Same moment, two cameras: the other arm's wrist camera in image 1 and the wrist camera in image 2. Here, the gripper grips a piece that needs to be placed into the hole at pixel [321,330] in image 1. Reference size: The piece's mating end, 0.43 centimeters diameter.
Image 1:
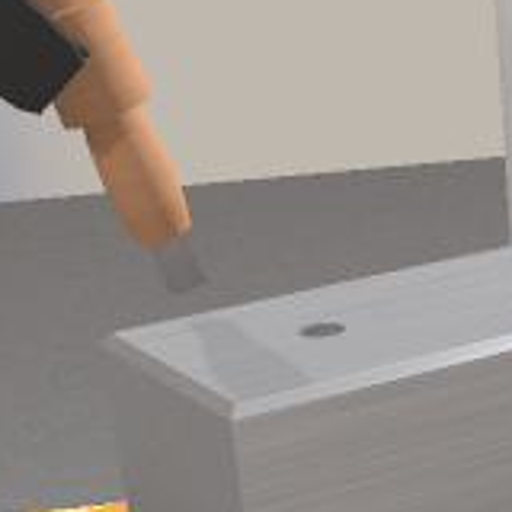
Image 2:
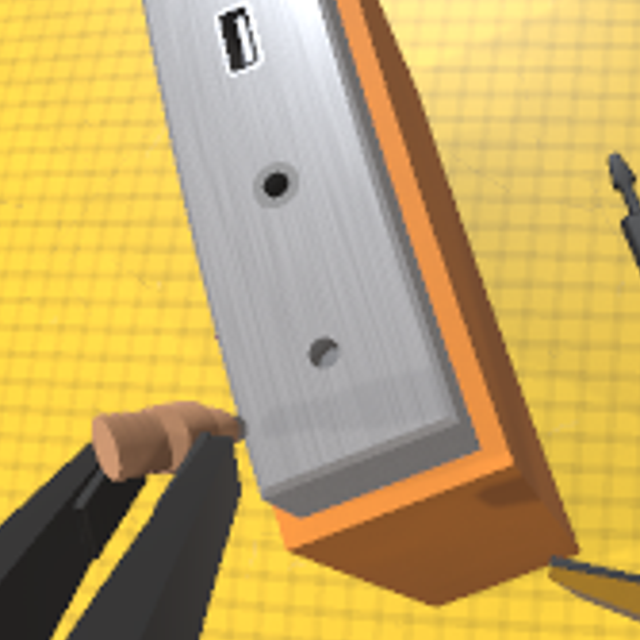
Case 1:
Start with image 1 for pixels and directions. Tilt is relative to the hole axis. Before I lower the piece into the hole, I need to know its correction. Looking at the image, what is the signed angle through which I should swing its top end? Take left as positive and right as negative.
-15°

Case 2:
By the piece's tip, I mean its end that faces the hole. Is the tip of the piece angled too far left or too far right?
Too far right

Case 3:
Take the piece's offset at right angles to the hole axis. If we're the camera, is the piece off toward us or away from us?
away from us

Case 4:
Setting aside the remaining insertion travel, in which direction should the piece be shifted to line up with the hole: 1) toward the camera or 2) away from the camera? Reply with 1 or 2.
1

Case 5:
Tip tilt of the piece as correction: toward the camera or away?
As correction, the tip should be tilted 3° toward the camera.

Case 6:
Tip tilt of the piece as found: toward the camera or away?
As found, the tip is tilted 3° away from the camera.

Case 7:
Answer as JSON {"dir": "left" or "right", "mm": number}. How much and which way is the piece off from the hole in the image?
{"dir": "left", "mm": 12.8}
